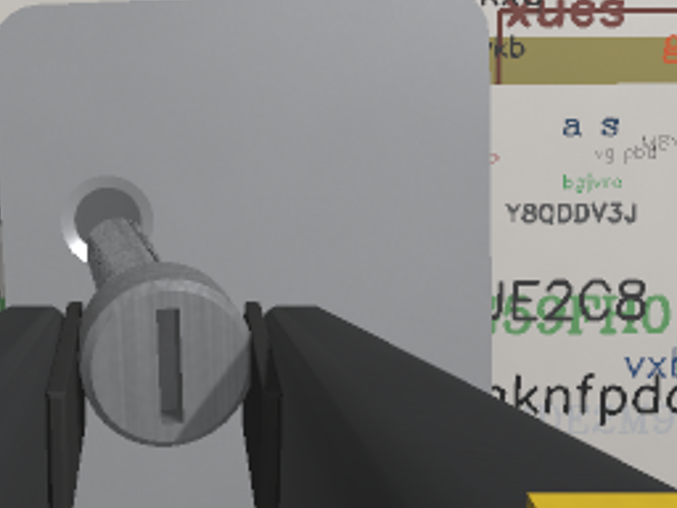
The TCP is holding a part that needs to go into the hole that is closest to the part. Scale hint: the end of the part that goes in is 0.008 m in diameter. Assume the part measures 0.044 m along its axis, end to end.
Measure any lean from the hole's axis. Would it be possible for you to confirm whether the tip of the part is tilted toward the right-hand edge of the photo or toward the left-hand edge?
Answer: It is tilted toward the left-hand edge.
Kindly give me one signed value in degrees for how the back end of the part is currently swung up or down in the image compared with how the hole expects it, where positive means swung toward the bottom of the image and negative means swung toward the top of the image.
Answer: +3°
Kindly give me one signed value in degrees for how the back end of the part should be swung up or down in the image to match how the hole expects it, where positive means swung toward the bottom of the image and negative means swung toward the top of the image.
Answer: -3°
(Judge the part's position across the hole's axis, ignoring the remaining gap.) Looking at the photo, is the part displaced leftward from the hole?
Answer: No
